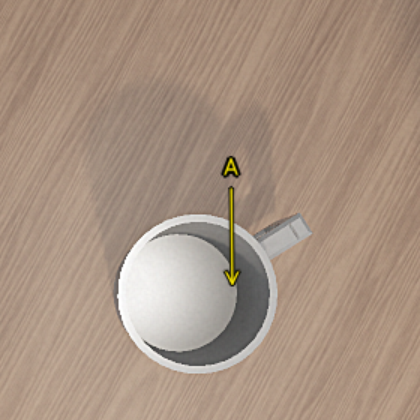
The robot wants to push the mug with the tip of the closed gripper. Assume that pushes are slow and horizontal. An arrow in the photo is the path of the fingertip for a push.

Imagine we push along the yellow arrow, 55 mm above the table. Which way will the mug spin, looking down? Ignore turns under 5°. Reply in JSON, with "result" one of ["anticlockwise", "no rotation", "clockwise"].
{"result": "clockwise"}

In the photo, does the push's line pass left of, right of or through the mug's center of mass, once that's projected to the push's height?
Right of it

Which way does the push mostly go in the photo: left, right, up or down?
down
